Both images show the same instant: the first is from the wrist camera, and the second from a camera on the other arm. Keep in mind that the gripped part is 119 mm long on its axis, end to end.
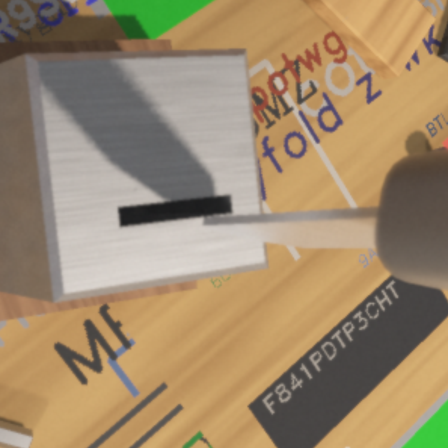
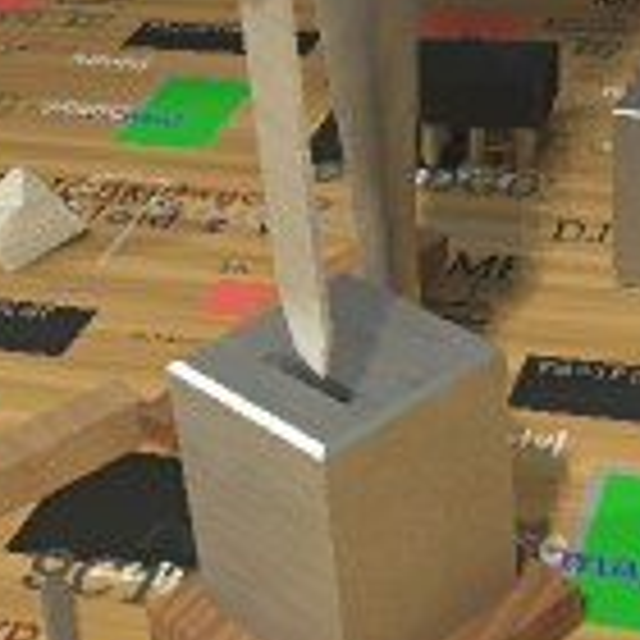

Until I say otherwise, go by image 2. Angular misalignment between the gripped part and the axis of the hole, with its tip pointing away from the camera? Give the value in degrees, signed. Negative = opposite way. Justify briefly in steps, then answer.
Tip at (310, 362)
50 mm back along its center line: (270, 43)
If it were straight, that would be at (273, 52)
The difference has a component of 9.6 px away from the camera
At about 2.94 px/mm, that's 9.6 / 2.94 = 3.3 mm
Its tail end leans asin(3.3 / 50) = 4° that way, so its tip points towards the camera
Final answer: -4
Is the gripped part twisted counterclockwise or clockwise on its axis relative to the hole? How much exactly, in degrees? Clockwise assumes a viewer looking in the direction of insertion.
clockwise, 19°
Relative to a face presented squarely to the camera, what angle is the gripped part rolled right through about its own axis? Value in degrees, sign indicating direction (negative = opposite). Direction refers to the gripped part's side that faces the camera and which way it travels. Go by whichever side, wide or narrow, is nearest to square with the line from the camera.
19
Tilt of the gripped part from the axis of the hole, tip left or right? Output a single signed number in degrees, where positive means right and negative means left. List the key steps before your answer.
Tip at (310, 362)
50 mm back along its center line: (270, 43)
If it were straight, that would be at (273, 52)
The difference has a component of 2.8 px left
At about 7.43 px/mm, that's 2.8 / 7.43 = 0.4 mm
Its tail end leans asin(0.4 / 50) = 0° that way
Final answer: 0
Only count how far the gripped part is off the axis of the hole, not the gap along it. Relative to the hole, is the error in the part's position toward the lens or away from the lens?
Toward the lens
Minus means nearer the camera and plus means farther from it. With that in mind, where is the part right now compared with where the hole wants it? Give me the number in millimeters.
-7.9 mm
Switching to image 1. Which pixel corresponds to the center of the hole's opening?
(177, 210)
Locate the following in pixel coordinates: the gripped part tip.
(236, 233)
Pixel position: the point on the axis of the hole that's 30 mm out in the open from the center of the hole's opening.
(261, 210)
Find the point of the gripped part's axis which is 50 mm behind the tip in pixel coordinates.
(392, 229)
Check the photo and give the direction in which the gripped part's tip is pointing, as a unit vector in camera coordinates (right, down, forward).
[-0.56, 0.03, 0.83]
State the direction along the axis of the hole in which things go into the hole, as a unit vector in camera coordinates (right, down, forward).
[-0.61, 0.00, 0.80]
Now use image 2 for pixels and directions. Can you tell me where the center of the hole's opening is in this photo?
(310, 376)
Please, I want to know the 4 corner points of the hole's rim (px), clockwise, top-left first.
(260, 358), (276, 349), (361, 395), (345, 405)
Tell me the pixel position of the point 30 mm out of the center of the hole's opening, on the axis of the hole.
(289, 205)
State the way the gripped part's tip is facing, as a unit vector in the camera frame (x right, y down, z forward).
[0.09, 0.88, 0.46]
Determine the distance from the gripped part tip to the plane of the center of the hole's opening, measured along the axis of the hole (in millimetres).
7.6 mm
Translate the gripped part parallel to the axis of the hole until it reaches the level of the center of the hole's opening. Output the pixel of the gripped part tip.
(315, 405)
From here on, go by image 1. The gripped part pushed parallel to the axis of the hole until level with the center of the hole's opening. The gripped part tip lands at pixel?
(216, 233)
